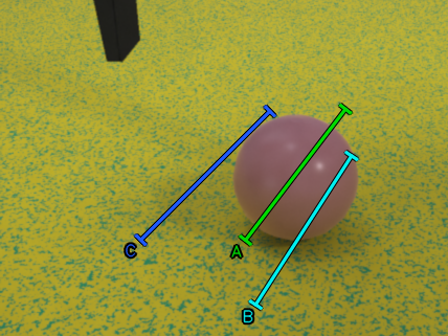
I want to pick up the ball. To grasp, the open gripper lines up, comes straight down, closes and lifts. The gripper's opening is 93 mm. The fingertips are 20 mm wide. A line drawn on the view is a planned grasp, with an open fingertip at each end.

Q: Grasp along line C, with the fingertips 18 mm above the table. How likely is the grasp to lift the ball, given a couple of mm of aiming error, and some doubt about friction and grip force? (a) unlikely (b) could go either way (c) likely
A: a
